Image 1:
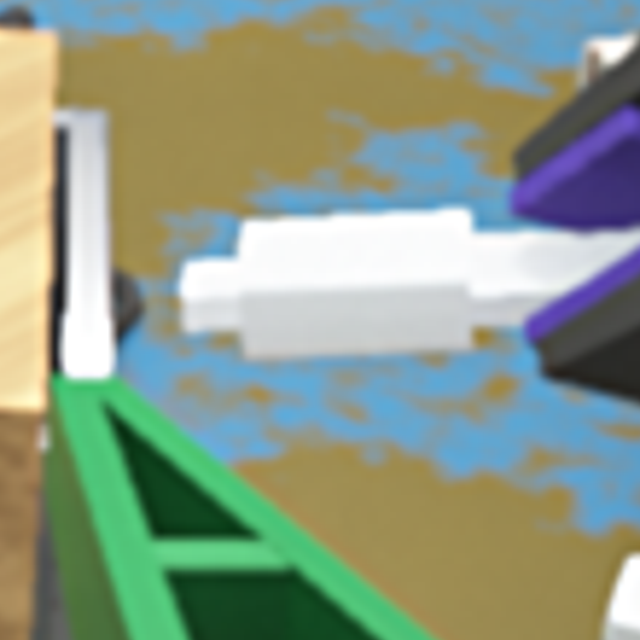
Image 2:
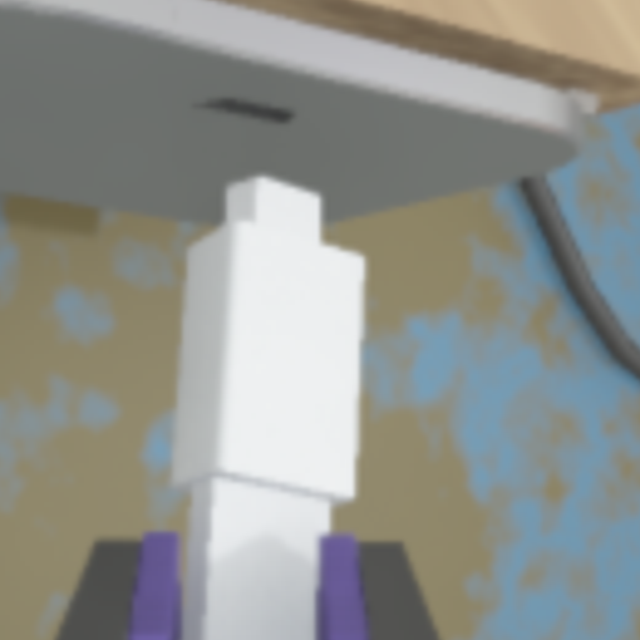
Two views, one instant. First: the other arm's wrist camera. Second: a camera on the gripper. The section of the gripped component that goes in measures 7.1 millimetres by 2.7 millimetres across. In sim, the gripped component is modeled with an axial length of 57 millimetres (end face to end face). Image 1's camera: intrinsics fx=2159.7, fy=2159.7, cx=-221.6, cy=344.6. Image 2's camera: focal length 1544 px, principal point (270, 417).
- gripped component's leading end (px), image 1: (185, 294)
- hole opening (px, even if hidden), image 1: (100, 333)
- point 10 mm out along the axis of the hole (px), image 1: (221, 340)
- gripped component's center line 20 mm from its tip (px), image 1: (439, 282)
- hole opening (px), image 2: (251, 110)
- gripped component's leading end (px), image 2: (279, 192)
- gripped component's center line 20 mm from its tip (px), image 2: (263, 460)
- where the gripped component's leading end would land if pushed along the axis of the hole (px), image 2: (284, 100)
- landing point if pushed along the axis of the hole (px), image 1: (103, 290)

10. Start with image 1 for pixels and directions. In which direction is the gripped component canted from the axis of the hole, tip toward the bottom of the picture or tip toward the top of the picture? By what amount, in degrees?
down, 5°

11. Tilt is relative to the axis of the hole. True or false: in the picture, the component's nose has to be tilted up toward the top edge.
True

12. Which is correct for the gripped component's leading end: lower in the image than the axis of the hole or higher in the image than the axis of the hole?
higher

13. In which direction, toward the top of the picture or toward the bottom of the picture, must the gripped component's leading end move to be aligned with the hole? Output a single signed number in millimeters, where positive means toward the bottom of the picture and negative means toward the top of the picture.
+3.6

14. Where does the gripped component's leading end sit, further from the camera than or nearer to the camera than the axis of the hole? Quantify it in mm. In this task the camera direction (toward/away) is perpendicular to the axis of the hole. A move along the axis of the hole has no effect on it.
nearer, 1.6 mm

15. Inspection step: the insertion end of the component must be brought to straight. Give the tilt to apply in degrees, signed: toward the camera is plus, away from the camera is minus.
11°

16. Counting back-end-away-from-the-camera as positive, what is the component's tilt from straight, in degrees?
-11 degrees
